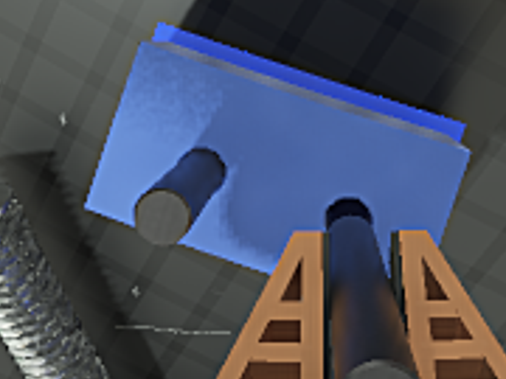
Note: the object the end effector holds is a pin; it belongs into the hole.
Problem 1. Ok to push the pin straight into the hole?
Yes. It's lined up and straight, so push it straight in.
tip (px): [350, 238]
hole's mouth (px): [348, 221]
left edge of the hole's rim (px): [324, 221]
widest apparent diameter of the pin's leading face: 49 px
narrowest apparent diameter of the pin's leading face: 46 px
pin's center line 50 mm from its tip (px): [371, 351]
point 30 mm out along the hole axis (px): [356, 266]
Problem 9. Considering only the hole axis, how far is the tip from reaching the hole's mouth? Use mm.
Unclear when looking along the axis: roughly 0 to 15 mm. A look from the side would help.
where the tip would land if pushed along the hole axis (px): [347, 221]
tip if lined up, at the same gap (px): [351, 237]
